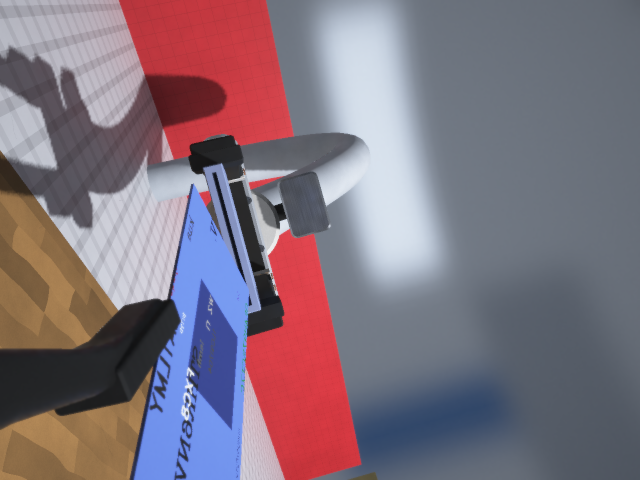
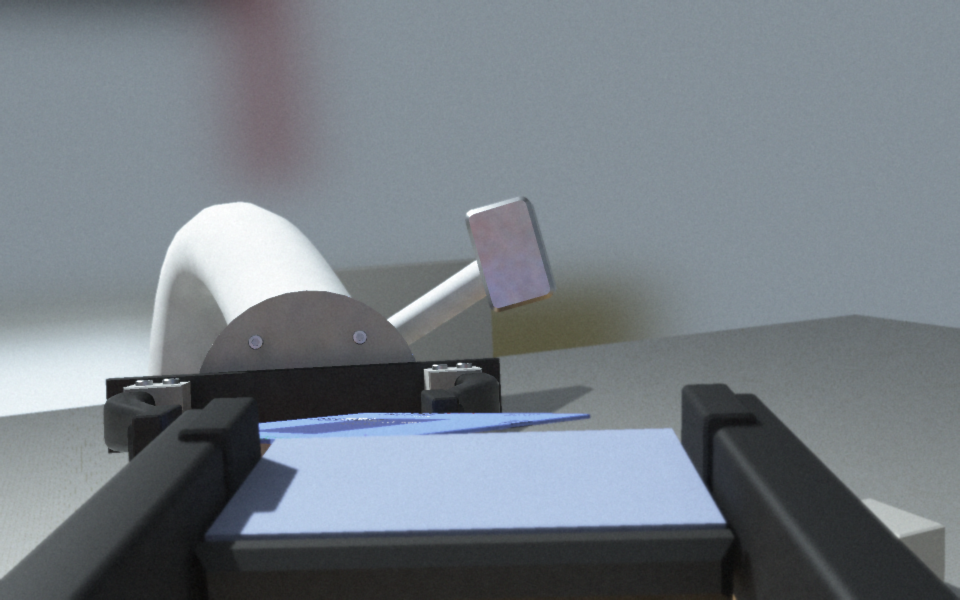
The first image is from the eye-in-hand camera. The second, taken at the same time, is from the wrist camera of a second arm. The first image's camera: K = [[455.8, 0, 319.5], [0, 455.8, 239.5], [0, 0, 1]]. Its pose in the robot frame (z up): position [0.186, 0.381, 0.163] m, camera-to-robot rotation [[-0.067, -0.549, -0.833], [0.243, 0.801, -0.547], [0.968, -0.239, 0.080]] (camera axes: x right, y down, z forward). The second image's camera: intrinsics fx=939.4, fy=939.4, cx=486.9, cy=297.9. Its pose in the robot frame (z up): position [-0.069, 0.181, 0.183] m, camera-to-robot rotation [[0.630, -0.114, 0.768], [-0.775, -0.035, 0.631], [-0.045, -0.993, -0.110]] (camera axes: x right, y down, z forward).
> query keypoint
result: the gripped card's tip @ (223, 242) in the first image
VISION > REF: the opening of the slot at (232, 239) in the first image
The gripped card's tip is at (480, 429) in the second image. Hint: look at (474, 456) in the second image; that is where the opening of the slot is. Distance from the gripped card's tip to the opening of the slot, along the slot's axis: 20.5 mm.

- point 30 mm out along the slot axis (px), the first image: (229, 244)
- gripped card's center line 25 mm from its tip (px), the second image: (403, 427)
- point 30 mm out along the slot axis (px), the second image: (478, 401)
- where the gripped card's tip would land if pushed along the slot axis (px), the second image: (477, 471)
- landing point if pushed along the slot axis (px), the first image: (226, 240)
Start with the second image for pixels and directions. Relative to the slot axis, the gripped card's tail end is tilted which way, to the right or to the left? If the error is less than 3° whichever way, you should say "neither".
left
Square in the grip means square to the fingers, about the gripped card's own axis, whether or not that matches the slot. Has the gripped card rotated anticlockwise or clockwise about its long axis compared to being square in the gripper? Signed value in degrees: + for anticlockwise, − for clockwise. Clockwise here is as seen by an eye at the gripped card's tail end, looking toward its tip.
-1
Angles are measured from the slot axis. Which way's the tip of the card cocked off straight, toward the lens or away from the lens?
Toward
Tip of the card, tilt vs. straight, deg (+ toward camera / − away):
20°
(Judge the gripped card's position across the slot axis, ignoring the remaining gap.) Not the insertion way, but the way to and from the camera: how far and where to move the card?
2.3 mm closer to the camera
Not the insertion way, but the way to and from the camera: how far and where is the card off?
2.3 mm too far from the camera
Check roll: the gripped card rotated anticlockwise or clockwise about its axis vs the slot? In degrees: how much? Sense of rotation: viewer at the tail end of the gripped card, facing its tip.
anticlockwise, 3°
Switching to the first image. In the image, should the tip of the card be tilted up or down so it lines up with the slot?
down
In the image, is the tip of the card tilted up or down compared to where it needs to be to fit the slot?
up
